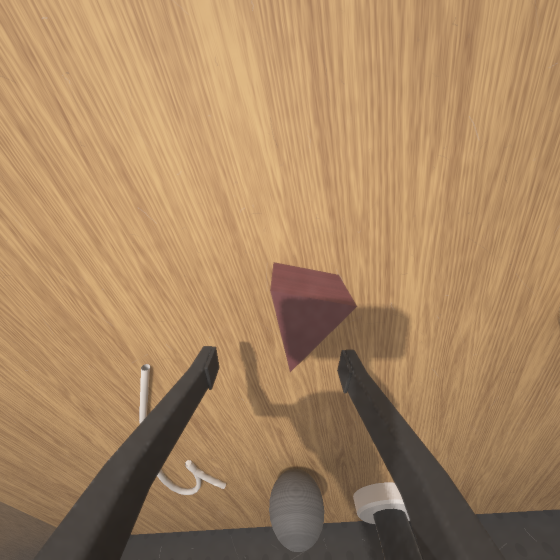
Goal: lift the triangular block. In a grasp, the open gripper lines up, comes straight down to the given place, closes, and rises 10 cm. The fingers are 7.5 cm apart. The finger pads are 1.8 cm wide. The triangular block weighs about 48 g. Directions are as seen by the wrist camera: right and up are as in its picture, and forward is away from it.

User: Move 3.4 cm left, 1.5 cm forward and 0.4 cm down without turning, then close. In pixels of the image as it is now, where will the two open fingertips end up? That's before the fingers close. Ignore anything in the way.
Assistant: (176, 353) and (284, 356)

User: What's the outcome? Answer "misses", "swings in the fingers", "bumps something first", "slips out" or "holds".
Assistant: bumps something first
